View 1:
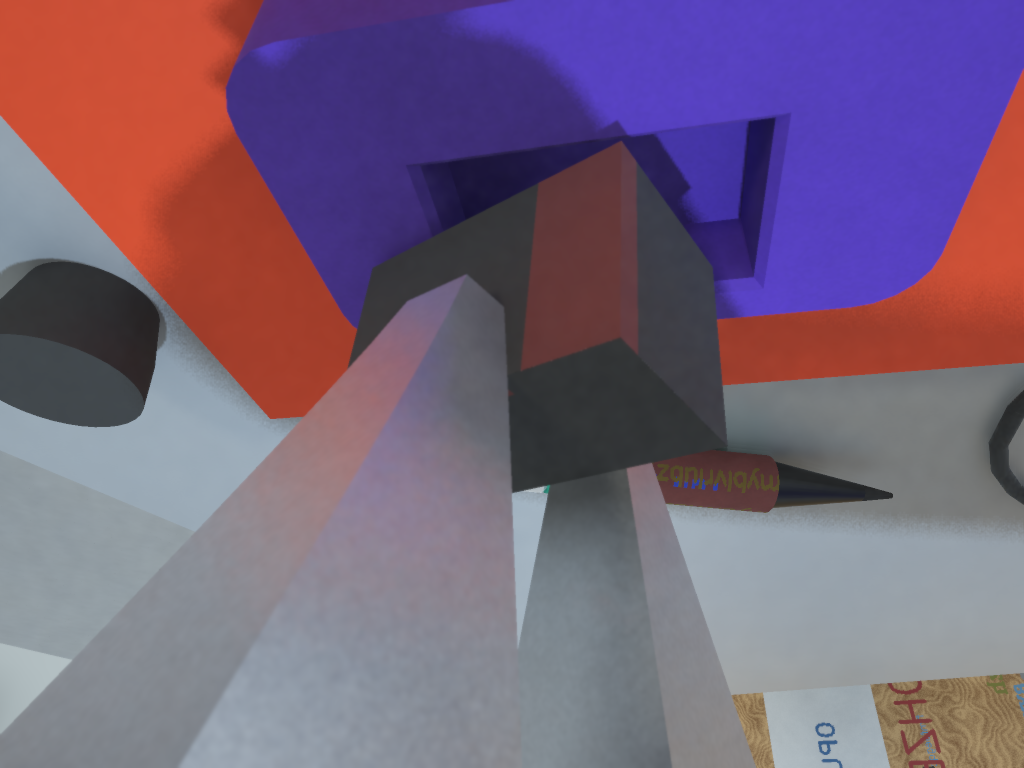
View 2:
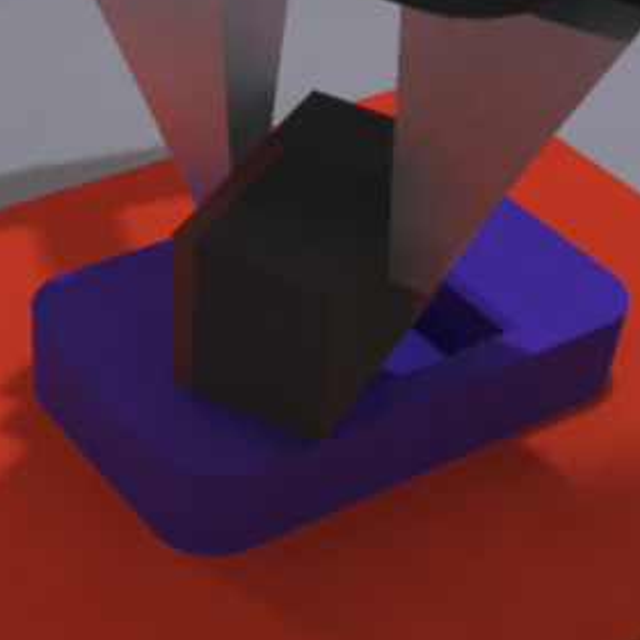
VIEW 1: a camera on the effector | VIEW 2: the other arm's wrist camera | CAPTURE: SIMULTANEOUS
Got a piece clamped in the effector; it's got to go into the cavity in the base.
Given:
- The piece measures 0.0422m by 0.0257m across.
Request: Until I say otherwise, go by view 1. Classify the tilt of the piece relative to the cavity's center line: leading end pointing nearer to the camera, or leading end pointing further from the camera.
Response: nearer
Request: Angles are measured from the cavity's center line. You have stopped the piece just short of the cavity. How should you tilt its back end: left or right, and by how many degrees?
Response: Right, 3°
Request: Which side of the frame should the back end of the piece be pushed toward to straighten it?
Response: Right
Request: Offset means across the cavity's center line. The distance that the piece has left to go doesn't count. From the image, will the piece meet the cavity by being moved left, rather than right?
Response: No
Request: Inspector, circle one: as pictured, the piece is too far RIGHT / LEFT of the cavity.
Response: Left
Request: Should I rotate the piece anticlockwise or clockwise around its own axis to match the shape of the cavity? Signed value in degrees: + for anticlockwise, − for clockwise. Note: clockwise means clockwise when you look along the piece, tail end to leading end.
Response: -26
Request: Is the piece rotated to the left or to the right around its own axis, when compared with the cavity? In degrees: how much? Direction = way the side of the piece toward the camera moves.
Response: left, 26 deg
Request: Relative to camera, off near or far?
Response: Far
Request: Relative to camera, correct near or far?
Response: Near
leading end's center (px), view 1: (537, 267)
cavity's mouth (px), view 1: (599, 232)
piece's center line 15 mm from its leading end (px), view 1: (529, 352)
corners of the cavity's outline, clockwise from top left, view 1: (418, 172), (777, 124), (755, 283), (469, 311)
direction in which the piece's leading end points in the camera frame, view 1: [0.09, -0.85, 0.52]
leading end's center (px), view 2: (310, 333)
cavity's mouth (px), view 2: (346, 321)
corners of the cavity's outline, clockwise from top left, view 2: (182, 316), (400, 238), (508, 325), (284, 415)
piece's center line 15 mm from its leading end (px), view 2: (317, 257)
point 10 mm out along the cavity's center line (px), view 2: (353, 270)
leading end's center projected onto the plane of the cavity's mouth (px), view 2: (309, 348)
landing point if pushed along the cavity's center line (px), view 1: (537, 253)
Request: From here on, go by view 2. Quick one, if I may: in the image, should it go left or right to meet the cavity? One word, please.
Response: right
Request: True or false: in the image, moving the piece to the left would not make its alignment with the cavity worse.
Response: False
